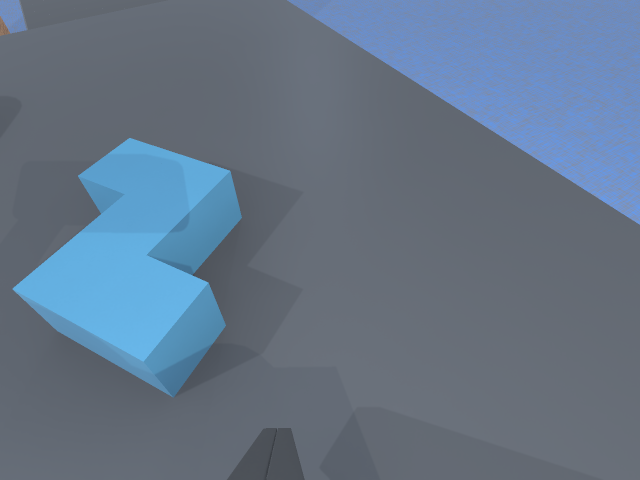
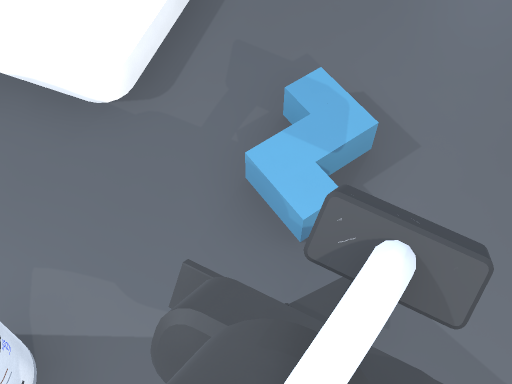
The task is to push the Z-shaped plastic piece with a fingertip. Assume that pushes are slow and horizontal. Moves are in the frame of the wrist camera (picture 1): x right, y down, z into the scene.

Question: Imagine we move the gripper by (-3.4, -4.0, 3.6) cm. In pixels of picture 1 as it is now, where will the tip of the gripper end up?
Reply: (190, 282)

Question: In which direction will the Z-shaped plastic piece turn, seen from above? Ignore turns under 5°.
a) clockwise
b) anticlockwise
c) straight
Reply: c
